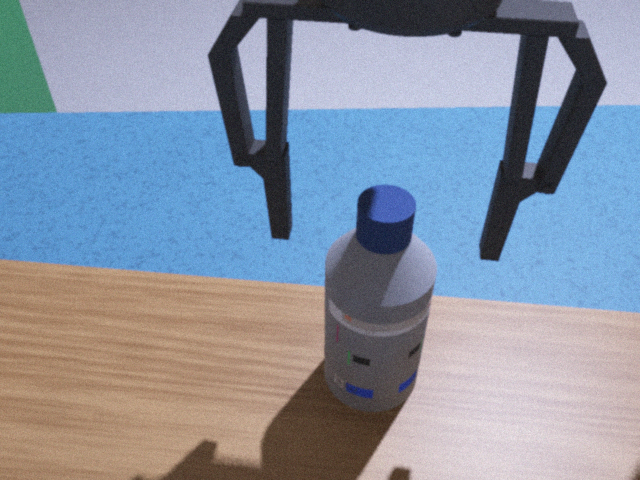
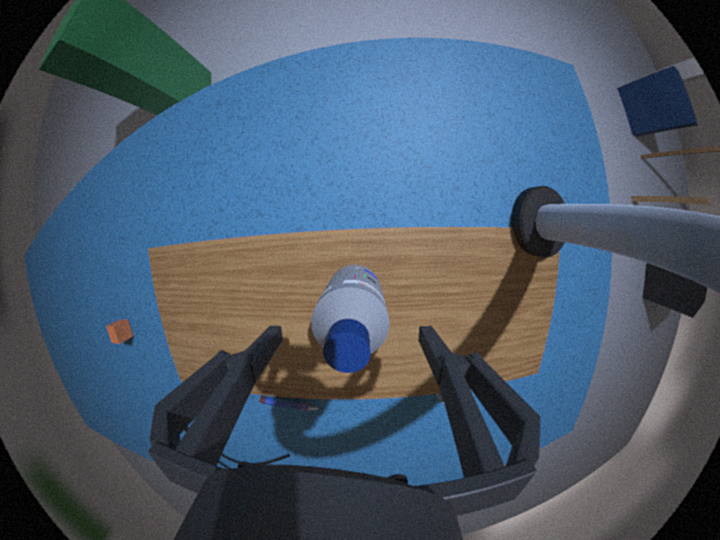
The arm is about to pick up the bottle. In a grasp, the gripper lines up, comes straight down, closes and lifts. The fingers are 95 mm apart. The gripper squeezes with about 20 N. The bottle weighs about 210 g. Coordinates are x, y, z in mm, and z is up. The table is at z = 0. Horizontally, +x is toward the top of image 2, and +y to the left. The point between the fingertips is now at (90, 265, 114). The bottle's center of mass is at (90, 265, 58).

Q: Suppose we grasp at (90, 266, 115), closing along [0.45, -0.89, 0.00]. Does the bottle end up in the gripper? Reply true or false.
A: true
